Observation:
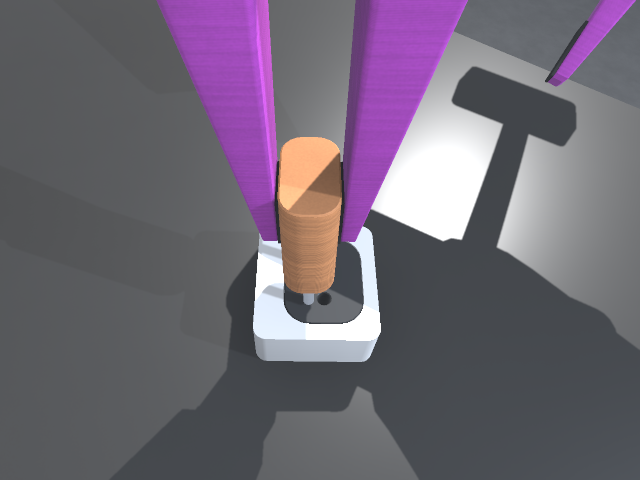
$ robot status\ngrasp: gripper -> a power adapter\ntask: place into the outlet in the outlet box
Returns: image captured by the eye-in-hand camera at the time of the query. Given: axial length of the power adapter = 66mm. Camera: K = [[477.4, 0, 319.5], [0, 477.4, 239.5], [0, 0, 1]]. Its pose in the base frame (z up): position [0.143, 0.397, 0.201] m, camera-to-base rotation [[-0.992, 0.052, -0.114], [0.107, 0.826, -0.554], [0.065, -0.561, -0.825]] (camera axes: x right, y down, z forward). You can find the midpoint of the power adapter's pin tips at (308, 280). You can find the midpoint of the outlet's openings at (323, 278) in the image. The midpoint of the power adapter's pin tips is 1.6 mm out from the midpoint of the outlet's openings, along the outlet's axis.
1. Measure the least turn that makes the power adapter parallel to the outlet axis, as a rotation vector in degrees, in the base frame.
[-1, -2, 0]
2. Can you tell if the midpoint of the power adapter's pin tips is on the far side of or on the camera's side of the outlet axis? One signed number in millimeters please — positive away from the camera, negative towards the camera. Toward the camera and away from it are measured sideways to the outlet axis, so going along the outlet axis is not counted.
-2.6
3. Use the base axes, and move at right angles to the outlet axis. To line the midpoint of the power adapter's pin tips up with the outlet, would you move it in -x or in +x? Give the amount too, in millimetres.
6.5 mm -x
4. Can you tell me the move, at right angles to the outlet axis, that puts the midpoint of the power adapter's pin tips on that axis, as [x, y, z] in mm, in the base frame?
[-6.5, -1.3, 0.0]
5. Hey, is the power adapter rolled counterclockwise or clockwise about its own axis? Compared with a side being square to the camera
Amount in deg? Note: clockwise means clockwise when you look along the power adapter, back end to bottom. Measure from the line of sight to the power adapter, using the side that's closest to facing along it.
0 degrees
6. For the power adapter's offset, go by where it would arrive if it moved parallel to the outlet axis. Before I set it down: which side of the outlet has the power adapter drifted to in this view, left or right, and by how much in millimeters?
Left, 6.1 millimeters
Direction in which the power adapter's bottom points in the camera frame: [-0.02, 0.57, 0.82]
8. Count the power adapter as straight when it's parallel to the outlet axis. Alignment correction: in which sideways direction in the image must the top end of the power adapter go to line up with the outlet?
Right
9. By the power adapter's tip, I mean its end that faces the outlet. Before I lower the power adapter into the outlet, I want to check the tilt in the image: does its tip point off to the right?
Yes
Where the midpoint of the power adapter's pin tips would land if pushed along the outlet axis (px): (308, 282)
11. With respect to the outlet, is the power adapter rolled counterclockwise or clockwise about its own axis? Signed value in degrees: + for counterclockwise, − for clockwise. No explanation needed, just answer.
0
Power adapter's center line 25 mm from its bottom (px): (309, 247)
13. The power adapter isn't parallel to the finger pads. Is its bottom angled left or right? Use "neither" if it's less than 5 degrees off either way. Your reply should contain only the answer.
neither
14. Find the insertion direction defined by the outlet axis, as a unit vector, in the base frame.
[0.00, 0.00, -1.00]
